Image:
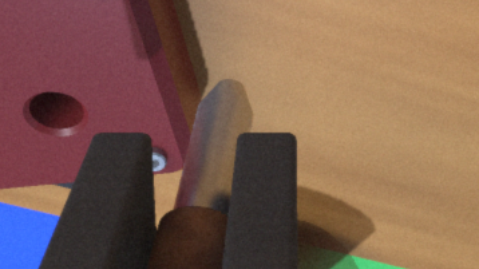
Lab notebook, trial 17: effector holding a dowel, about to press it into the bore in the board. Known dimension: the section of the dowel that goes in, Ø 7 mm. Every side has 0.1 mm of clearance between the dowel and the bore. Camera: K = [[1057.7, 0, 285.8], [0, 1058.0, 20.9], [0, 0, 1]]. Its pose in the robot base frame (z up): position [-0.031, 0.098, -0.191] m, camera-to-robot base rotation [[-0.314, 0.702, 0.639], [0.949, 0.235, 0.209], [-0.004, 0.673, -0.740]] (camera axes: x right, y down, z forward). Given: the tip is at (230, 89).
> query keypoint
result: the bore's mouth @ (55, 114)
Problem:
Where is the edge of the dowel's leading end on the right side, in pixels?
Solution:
(245, 92)
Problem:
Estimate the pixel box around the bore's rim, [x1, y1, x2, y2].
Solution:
[28, 95, 83, 132]
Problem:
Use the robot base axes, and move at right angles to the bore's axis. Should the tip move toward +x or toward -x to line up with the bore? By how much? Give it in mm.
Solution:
13 mm +x
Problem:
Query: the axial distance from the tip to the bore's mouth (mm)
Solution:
2
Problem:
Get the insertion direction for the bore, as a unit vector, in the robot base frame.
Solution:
[0.00, 0.00, -1.00]
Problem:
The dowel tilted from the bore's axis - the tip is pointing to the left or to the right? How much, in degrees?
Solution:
6° right
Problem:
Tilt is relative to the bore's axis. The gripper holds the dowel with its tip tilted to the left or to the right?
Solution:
The tip is tilted to the right.
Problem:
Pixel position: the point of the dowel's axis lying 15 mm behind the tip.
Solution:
(210, 182)
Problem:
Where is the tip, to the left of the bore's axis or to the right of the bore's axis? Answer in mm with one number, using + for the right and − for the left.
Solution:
+22
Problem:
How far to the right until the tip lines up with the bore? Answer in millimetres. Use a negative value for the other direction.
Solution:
-22
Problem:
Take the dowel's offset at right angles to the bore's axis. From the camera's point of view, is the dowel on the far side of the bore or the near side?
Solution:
The near side
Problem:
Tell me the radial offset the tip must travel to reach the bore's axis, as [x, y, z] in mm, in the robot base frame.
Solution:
[13.4, -20.0, 0.0]
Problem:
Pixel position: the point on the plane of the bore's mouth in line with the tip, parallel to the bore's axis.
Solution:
(231, 80)
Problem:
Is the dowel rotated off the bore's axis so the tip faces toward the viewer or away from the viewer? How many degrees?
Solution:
1° toward
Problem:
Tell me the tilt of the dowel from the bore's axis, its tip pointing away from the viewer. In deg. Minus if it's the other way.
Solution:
-1
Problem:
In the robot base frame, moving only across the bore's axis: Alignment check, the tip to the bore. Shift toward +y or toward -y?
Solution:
-y
